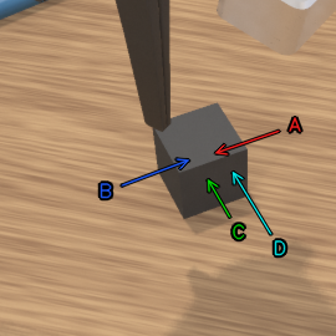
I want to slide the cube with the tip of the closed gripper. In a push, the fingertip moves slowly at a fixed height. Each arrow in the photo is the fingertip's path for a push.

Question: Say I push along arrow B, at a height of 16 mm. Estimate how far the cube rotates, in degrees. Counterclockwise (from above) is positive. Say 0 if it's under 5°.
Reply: -12
